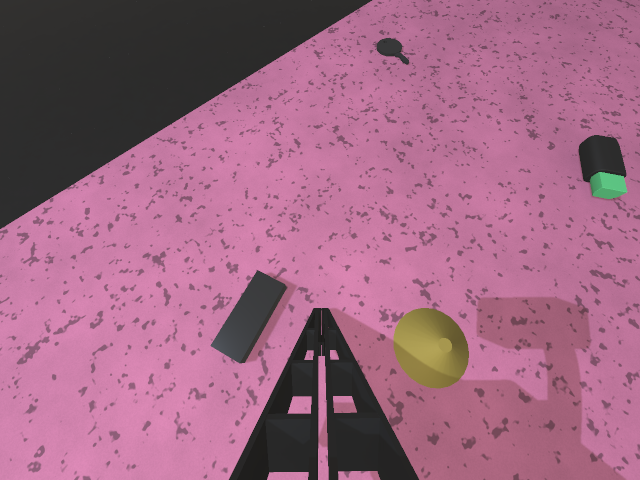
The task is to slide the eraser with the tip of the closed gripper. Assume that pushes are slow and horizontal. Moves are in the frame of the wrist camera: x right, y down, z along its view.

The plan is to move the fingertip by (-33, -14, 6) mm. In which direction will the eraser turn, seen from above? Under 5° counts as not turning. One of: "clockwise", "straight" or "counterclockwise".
counterclockwise

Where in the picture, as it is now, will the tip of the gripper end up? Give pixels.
(270, 290)

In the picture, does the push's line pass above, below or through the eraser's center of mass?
Above it
